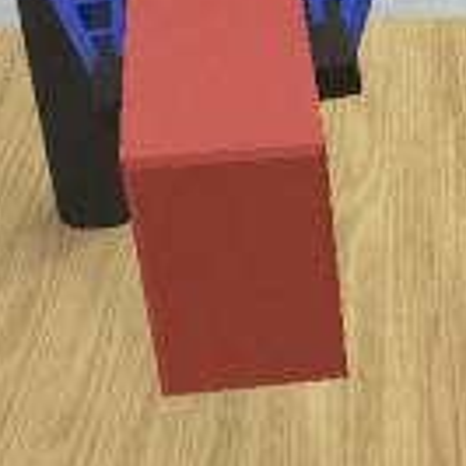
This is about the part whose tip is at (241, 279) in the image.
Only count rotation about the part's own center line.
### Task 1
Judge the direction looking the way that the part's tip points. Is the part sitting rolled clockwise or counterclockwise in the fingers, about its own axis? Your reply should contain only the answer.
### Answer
counterclockwise
